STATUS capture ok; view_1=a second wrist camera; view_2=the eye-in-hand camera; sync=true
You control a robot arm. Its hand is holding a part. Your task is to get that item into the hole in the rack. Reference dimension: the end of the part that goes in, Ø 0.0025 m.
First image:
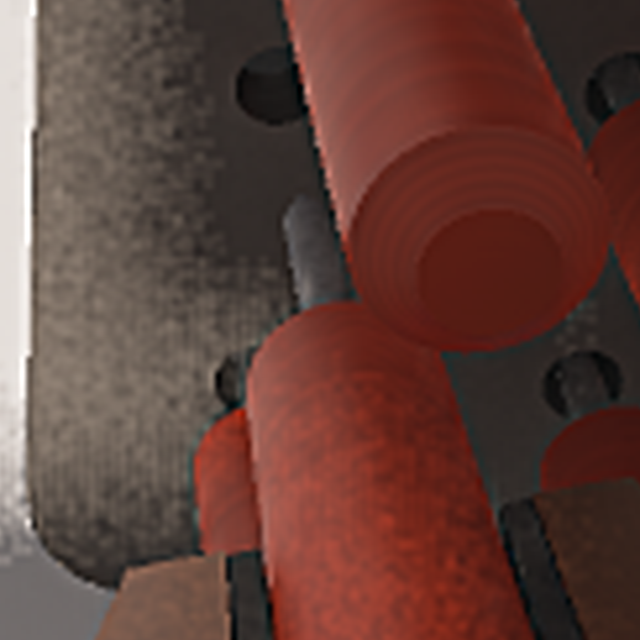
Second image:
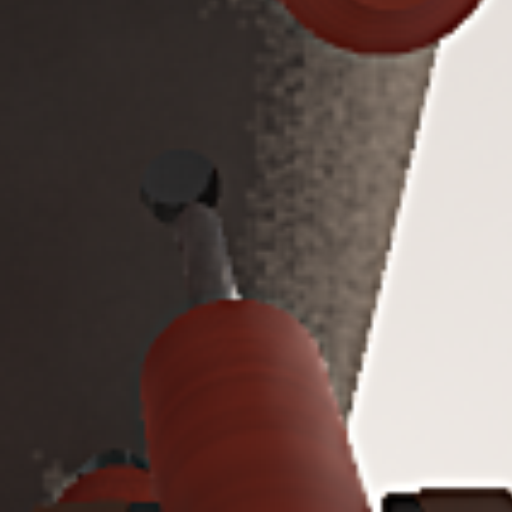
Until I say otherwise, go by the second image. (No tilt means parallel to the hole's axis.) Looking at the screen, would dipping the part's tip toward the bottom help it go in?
Yes

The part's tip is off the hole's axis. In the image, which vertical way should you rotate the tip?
Down

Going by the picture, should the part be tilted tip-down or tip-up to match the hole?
tip-down

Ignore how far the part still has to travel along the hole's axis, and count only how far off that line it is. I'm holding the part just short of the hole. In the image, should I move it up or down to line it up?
down
